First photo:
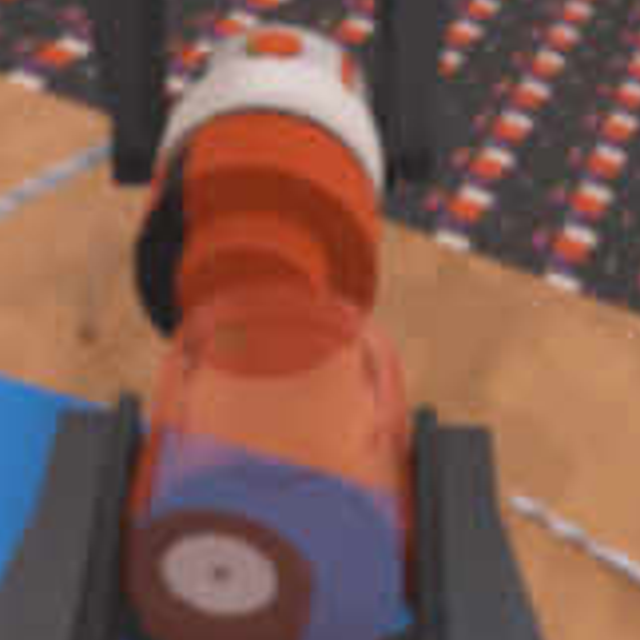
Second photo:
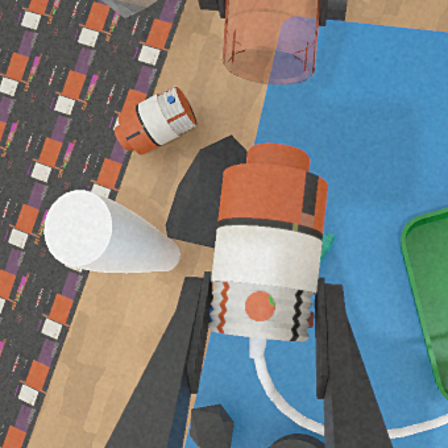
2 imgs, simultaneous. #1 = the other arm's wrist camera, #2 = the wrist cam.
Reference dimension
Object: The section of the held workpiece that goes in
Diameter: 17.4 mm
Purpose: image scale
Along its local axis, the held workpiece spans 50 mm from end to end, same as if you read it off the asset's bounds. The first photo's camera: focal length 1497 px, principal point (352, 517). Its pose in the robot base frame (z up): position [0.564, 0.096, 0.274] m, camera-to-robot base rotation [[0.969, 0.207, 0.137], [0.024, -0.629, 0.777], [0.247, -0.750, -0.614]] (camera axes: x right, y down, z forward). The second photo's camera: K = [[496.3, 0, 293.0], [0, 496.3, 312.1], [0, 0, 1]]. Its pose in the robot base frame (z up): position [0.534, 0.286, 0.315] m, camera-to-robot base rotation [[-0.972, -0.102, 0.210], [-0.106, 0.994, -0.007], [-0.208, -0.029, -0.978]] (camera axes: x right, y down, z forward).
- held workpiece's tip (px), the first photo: (249, 310)
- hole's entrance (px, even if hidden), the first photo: (282, 391)
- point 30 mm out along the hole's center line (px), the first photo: (292, 268)
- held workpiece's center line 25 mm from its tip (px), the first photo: (265, 205)
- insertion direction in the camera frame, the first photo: [0.00, 0.55, -0.83]
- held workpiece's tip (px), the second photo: (279, 154)
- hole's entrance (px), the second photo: (268, 68)
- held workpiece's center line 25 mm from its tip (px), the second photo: (268, 244)
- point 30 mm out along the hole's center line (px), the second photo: (259, 182)
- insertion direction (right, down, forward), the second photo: [0.08, -0.99, -0.09]
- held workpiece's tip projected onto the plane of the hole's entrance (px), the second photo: (285, 72)
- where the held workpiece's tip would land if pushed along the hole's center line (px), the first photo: (237, 404)

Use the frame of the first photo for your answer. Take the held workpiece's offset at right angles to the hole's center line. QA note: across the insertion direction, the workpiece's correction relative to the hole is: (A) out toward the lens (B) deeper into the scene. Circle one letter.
A

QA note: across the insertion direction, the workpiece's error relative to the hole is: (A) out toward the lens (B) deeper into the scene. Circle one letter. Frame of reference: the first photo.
B

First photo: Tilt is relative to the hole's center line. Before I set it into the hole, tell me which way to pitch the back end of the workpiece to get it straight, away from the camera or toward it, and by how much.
Away from the camera by 6°

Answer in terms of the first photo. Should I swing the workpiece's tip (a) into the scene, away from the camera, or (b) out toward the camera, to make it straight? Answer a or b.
b
